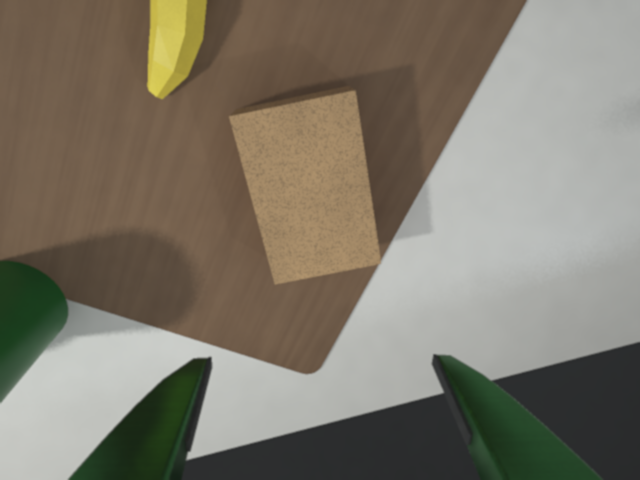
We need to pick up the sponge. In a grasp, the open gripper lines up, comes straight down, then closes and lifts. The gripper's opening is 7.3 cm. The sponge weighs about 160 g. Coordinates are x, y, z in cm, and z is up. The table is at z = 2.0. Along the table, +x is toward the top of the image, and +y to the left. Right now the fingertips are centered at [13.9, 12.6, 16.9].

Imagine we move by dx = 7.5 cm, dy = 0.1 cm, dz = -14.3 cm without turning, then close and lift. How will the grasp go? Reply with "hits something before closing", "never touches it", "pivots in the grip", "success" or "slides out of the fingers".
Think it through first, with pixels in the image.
Open fingertips: [240, 83] and [370, 86]
Their height above the table: 0.6 cm
Way in: clear.
The fingers overlap it by 2.3 cm from their tips.
They meet a corner or a slope.
That's too steep for friction to hold.
Answer: slides out of the fingers

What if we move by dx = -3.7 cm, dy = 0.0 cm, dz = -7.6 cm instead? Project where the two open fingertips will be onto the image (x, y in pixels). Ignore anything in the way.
[245, 321] and [383, 320]

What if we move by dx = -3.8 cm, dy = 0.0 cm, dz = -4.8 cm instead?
[239, 356] and [393, 354]

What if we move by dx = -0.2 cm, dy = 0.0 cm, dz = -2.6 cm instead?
[224, 320] and [412, 319]

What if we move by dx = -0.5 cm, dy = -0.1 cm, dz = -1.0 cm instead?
[221, 354] and [424, 351]
